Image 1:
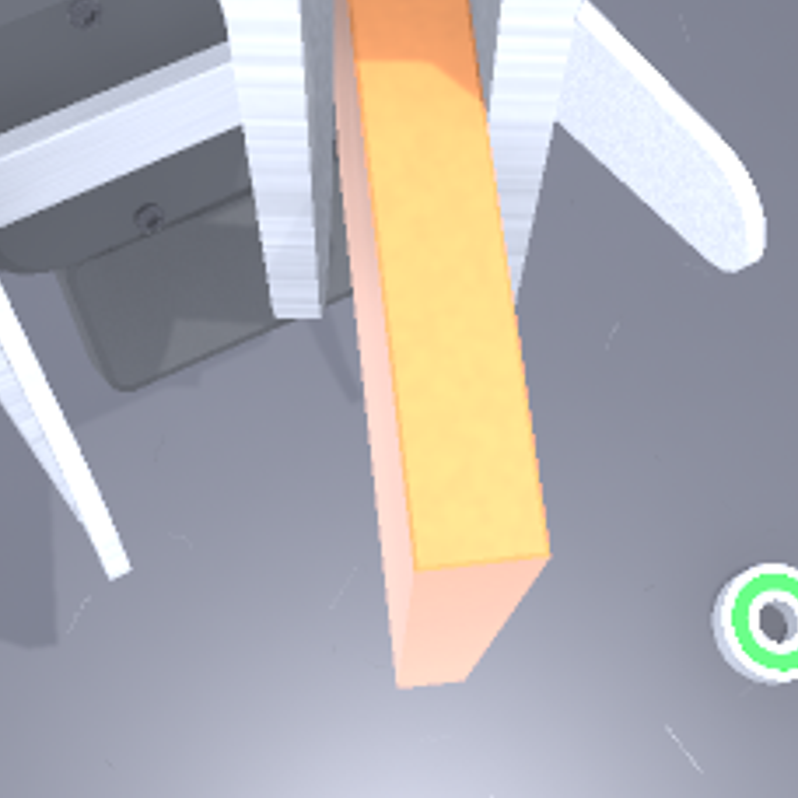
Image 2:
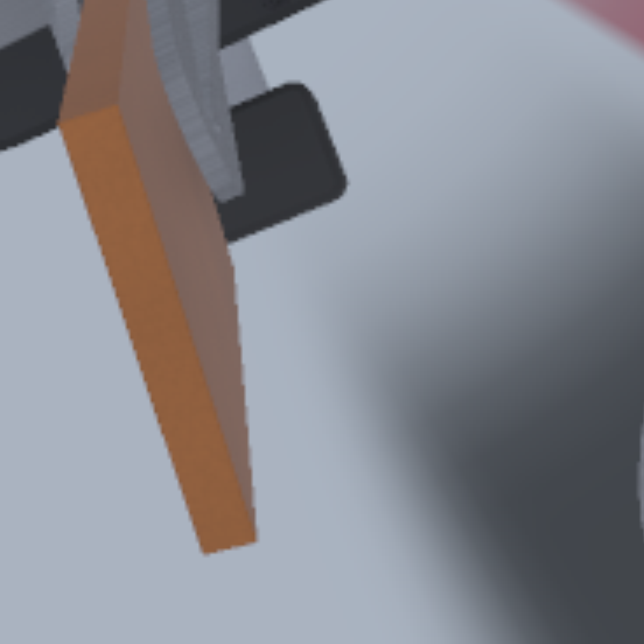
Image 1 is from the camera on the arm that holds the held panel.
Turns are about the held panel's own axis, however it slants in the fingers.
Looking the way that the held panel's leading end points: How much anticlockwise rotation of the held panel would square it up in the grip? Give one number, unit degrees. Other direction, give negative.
-8

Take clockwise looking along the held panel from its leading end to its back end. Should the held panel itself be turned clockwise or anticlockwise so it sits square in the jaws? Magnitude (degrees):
8° anticlockwise

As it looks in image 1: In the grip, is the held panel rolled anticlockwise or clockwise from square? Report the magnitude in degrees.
8° anticlockwise

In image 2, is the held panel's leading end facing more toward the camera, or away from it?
Toward

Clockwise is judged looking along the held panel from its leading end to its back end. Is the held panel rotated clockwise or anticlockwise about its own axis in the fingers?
Clockwise
